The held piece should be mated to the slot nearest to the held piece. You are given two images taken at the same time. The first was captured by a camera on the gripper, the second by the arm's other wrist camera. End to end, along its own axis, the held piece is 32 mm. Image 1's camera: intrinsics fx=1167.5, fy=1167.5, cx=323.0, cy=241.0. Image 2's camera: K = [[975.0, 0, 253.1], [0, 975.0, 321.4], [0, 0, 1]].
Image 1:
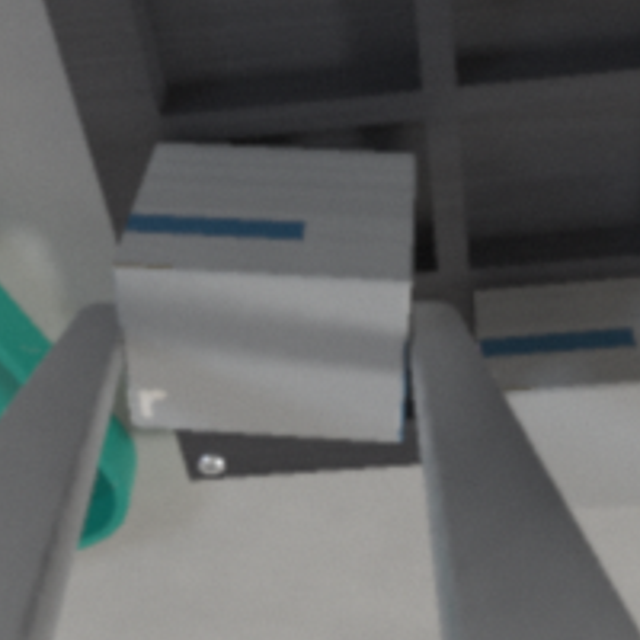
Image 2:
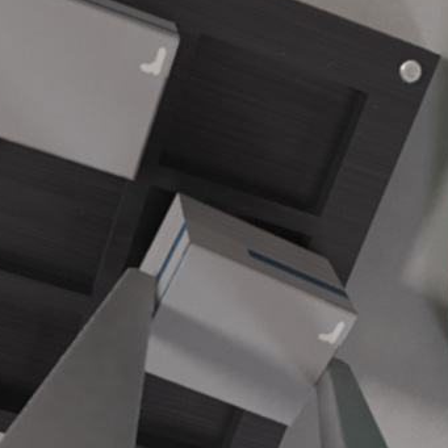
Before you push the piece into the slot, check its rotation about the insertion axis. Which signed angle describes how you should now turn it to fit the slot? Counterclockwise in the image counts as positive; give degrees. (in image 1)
+7°
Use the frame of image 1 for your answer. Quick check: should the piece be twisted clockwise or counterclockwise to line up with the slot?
counterclockwise
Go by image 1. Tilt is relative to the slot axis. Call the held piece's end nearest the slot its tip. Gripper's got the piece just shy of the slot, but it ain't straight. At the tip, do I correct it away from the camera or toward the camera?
Toward
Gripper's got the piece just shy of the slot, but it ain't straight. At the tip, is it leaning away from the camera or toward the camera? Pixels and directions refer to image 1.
Away
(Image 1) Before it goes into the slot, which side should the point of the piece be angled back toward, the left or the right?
It should be angled back toward the left.
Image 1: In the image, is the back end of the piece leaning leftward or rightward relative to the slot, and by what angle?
Leftward, 4°
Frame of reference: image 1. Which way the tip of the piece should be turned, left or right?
It should be turned to the left.
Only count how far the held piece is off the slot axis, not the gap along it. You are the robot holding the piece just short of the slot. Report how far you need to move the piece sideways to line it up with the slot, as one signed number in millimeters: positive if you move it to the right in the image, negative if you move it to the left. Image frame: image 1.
+3.1 mm
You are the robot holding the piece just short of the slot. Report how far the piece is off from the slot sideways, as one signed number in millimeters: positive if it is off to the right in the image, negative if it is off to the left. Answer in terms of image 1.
-3.1 mm
